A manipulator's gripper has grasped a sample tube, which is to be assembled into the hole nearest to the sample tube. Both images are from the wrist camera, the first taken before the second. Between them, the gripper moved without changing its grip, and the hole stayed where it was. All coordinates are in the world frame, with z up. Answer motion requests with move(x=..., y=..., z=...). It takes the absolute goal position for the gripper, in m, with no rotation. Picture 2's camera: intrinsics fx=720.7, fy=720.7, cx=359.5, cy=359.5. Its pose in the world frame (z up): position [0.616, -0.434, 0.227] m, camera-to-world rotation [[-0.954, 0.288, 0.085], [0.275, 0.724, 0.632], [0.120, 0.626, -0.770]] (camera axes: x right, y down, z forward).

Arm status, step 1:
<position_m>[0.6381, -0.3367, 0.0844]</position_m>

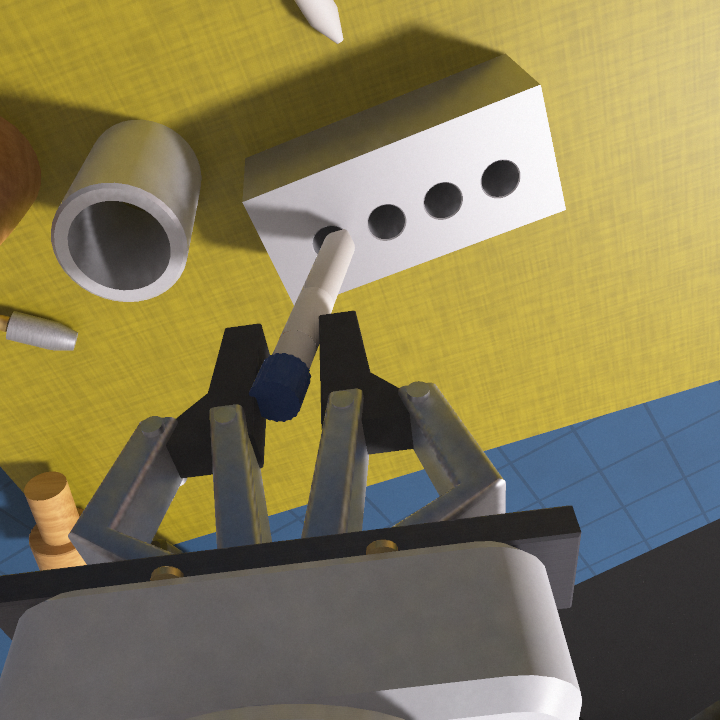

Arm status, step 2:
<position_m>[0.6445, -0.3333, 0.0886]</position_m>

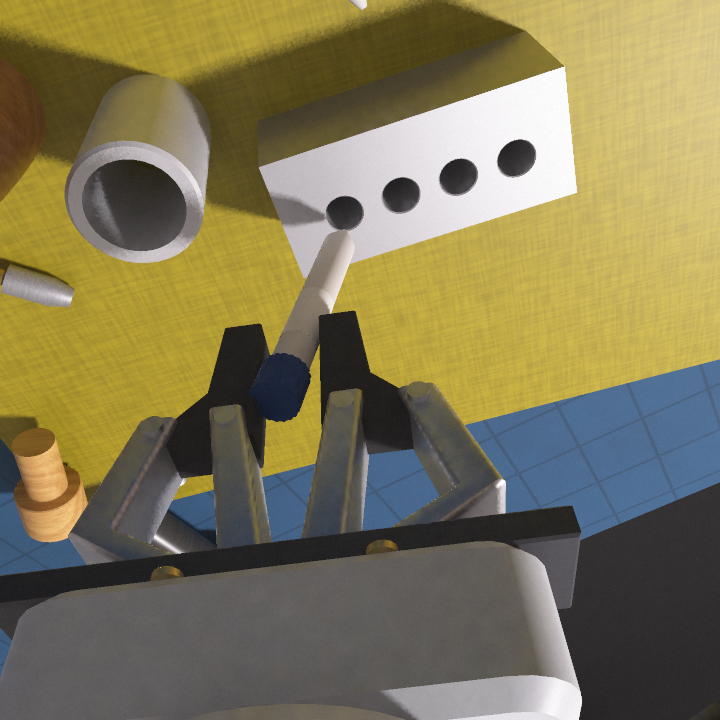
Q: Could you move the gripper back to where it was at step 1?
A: move(x=0.6381, y=-0.3367, z=0.0844)
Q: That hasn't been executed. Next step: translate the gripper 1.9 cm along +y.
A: move(x=0.6445, y=-0.3143, z=0.0886)
